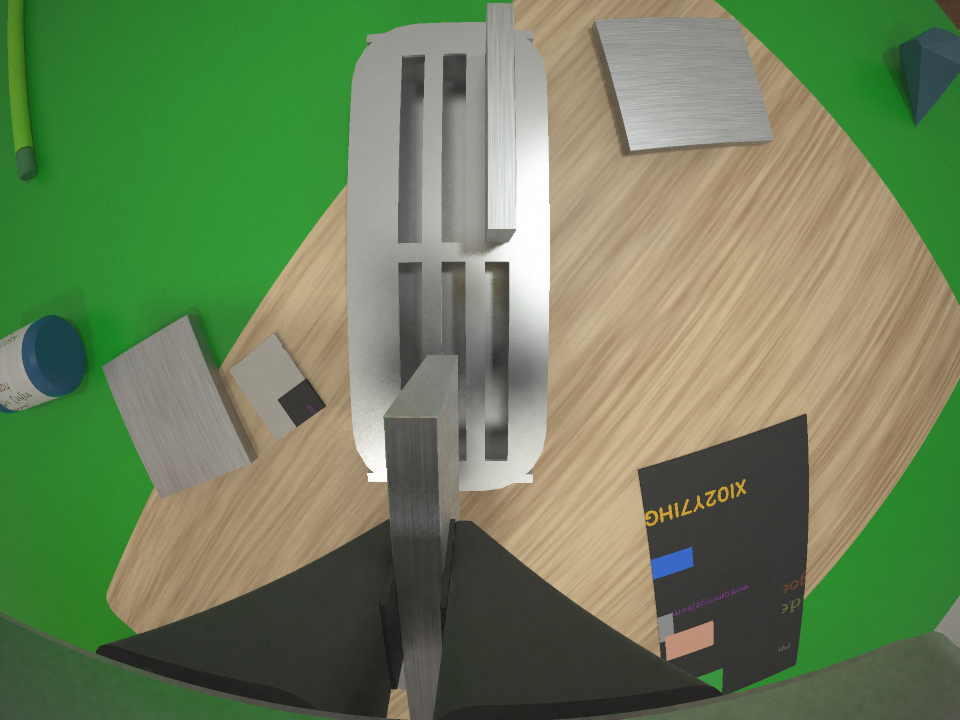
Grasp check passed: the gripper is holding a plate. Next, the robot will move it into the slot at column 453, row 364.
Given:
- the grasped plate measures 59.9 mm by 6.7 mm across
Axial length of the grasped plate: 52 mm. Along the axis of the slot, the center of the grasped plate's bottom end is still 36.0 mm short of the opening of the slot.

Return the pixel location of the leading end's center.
(444, 481)

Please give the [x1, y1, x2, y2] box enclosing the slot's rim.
[441, 261, 466, 460]

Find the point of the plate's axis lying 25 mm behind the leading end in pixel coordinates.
(436, 531)

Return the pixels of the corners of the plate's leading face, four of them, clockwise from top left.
(427, 354), (457, 354), (460, 585), (435, 585)

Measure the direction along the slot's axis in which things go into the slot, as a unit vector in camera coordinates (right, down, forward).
[0.00, -0.15, 0.99]

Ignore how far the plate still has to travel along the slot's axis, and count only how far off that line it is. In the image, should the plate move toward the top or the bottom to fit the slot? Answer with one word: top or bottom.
top

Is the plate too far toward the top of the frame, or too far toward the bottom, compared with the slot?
Too far toward the bottom

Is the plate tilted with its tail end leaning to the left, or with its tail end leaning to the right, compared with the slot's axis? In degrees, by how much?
0°
